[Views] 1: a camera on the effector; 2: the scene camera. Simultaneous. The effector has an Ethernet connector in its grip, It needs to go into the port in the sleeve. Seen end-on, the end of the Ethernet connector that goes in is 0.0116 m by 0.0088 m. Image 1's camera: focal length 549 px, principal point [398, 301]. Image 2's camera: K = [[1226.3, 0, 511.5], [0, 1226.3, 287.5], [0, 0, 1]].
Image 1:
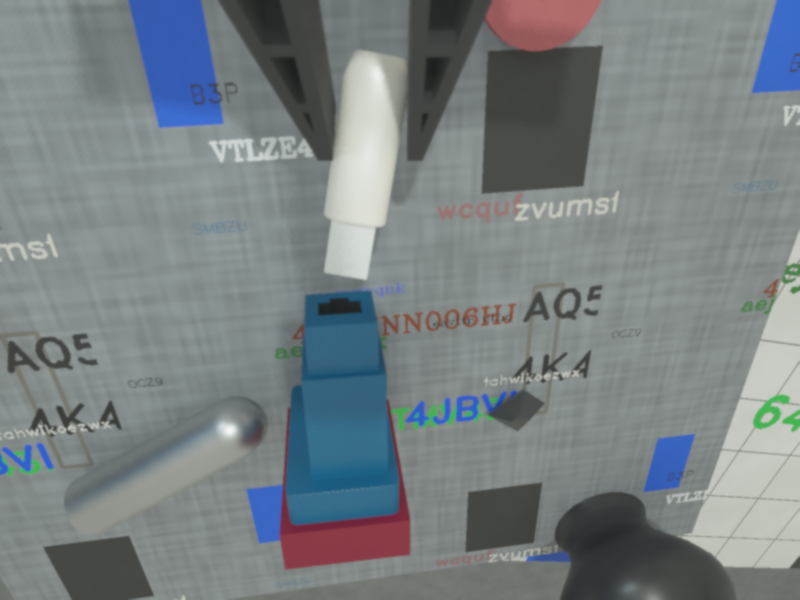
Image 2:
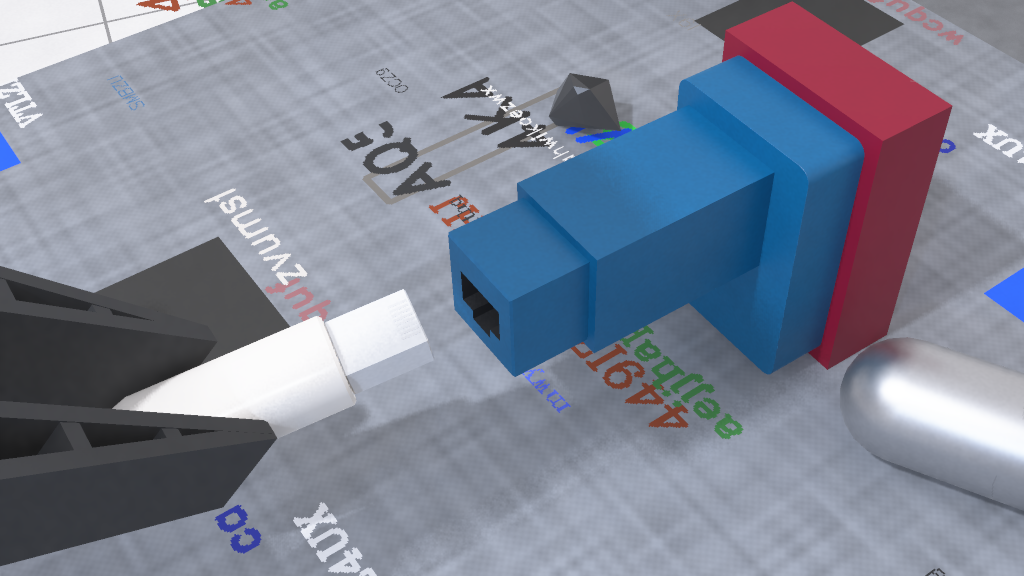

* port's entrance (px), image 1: [339, 307]
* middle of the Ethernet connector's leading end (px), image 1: [346, 273]
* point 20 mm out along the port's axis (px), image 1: [335, 243]
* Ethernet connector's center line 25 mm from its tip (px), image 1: [360, 182]
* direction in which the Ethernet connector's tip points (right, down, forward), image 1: [-0.18, 0.93, 0.31]
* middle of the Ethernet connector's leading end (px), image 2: [419, 324]
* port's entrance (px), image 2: [480, 305]
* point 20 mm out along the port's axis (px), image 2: [379, 355]
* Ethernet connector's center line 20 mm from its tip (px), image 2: [311, 370]
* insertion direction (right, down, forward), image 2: [0.83, -0.41, 0.37]
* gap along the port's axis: 10.8 mm
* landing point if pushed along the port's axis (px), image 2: [473, 298]
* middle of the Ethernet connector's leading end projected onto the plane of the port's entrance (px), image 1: [347, 307]
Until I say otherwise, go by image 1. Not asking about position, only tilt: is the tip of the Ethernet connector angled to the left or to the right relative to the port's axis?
left
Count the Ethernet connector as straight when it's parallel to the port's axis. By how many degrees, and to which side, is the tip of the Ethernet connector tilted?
11.5° to the left
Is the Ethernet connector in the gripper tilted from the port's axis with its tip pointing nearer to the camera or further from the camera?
nearer
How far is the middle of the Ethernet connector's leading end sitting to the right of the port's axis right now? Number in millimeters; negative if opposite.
2.3
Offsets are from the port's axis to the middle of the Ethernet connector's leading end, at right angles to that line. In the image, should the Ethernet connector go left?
Yes
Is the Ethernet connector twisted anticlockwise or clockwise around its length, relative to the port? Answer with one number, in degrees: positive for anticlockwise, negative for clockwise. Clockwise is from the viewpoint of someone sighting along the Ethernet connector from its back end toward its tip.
-7.5
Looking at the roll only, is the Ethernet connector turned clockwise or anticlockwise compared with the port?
clockwise
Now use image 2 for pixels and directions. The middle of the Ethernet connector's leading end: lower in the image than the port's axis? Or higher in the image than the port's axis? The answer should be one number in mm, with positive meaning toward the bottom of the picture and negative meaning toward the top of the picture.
-1.8
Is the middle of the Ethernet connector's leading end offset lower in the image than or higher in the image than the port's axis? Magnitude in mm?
higher, 1.8 mm
